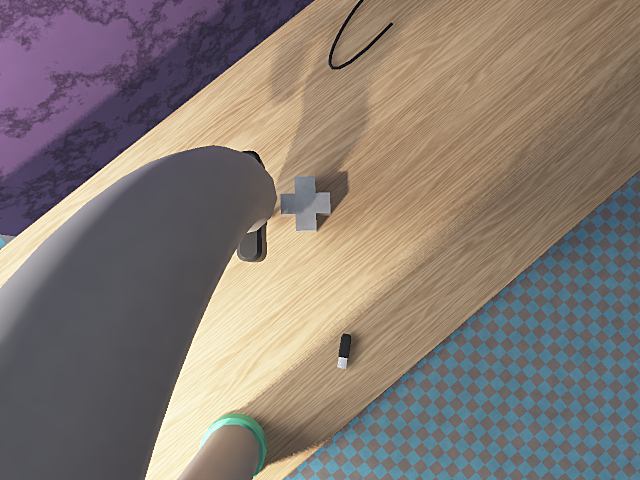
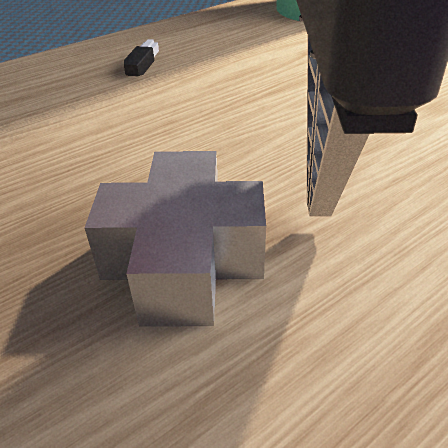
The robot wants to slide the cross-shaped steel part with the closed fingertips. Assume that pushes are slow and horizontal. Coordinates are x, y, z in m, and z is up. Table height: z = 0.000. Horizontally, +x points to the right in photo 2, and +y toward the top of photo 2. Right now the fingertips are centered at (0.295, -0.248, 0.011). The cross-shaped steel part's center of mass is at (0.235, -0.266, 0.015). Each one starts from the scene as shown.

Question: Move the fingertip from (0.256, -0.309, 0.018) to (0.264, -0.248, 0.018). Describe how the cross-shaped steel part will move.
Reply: It slides, and turns counterclockwise by about 45° (seen from above).

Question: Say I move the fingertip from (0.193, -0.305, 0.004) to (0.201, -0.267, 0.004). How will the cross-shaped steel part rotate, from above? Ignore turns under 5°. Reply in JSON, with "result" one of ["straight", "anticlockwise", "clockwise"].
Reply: {"result": "clockwise"}

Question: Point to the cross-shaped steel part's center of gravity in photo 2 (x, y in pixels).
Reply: (181, 230)
